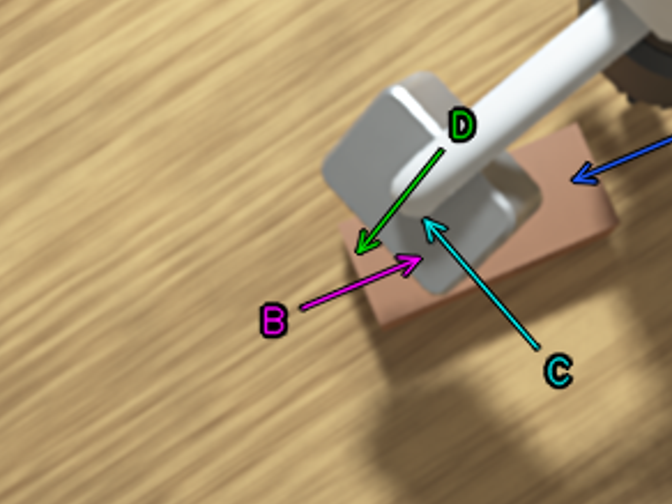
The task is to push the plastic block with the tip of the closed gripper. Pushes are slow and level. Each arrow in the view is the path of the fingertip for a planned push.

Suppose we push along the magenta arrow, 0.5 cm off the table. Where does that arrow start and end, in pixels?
From (302, 308) to (418, 258)

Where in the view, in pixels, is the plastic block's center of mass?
(477, 230)

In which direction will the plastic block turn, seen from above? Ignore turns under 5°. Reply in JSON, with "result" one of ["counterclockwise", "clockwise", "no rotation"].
{"result": "no rotation"}
